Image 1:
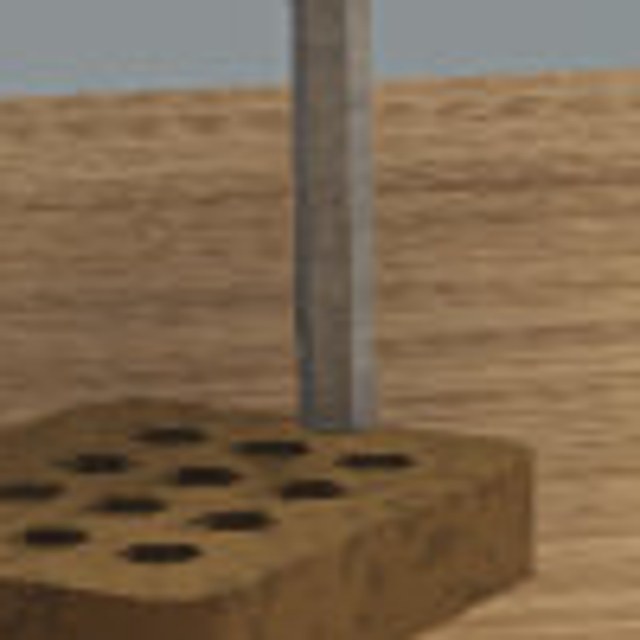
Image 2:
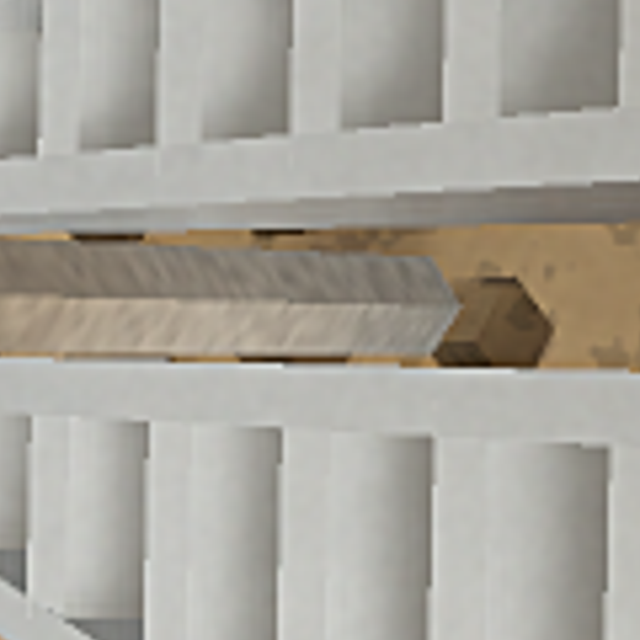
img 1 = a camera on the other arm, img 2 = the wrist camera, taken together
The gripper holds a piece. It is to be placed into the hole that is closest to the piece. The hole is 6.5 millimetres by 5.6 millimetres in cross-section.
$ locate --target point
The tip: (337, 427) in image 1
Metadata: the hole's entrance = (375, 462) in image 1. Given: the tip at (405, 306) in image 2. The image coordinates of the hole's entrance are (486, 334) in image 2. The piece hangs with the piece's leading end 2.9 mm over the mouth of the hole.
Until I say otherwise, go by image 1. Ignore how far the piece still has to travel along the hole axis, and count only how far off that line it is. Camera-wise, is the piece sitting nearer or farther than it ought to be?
nearer
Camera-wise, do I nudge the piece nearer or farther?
farther
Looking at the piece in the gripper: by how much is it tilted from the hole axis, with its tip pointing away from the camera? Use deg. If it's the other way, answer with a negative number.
2
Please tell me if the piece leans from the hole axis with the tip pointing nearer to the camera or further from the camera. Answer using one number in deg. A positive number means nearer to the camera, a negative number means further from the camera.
-2
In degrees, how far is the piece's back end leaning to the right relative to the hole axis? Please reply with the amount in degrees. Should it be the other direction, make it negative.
0
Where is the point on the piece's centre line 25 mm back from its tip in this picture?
(331, 81)
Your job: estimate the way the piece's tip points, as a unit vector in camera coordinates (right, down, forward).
[0.03, 0.98, 0.17]
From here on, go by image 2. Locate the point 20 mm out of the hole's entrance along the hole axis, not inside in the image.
(308, 324)
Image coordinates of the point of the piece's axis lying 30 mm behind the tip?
(99, 298)
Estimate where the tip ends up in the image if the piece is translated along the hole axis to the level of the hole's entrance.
(430, 307)
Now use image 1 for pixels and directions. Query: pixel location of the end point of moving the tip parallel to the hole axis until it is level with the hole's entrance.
(338, 467)
